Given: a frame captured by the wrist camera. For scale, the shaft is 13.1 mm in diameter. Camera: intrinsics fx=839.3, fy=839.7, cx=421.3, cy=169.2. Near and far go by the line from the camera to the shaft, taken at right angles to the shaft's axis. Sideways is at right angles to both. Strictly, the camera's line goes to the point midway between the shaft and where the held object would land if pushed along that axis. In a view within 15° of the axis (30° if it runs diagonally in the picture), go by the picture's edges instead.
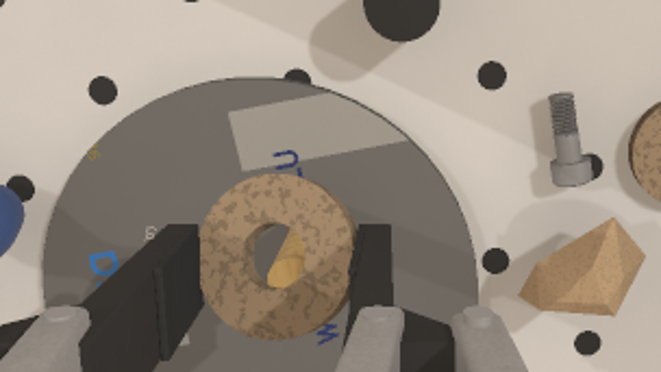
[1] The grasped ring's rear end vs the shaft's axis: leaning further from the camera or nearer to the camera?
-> Nearer

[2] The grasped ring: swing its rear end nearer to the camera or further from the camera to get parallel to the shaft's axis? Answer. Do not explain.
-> Further

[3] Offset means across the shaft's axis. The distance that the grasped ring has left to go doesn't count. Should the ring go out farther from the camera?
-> Yes

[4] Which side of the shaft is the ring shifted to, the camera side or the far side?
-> The camera side, 14.9 mm.

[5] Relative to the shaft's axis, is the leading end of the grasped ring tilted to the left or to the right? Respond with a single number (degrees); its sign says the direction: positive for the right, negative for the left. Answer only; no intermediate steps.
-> +18
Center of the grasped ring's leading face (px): [283, 256]
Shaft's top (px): [293, 282]
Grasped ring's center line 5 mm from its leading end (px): [275, 256]
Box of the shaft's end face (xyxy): [267, 257, 319, 307]
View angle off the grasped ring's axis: 21°
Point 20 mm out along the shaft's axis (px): [280, 314]
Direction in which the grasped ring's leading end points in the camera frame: [0.20, 0.10, 0.98]
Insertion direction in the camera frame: [0.00, -0.23, 0.97]
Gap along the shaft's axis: 24.4 mm
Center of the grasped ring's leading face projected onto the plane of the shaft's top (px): [299, 222]
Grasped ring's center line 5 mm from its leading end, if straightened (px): [280, 263]
